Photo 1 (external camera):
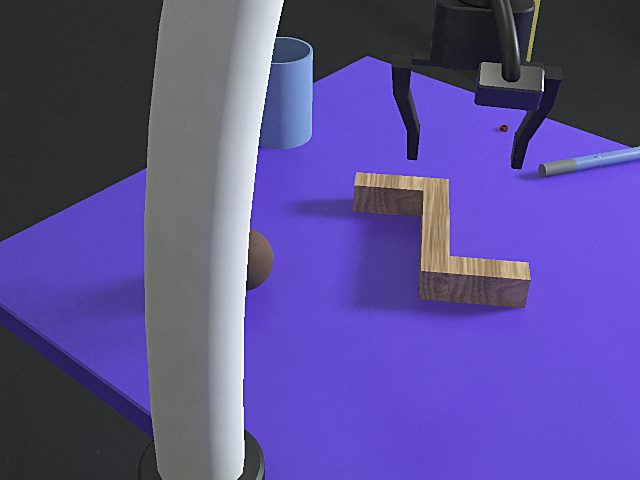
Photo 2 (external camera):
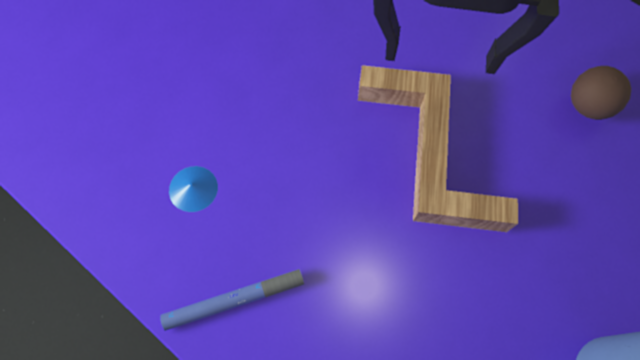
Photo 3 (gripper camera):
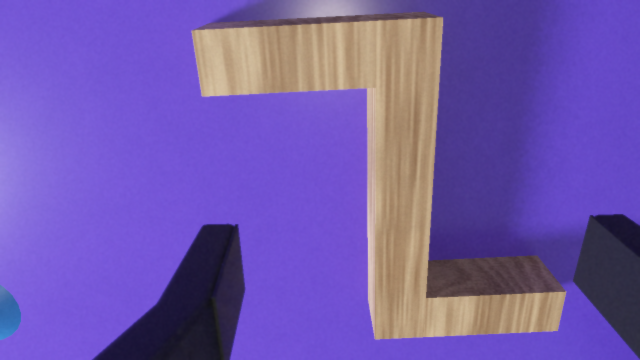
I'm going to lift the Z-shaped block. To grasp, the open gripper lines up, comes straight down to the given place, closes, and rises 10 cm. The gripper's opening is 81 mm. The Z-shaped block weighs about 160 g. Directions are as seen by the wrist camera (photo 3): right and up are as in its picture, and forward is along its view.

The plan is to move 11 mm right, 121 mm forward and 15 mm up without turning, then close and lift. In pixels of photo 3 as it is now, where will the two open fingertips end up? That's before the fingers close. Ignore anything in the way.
(305, 186) and (464, 182)

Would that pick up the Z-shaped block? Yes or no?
Yes

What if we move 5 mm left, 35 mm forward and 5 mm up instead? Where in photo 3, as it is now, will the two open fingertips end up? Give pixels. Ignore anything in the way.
(247, 223) and (502, 217)

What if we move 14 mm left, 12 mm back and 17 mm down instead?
(164, 348) and (544, 339)
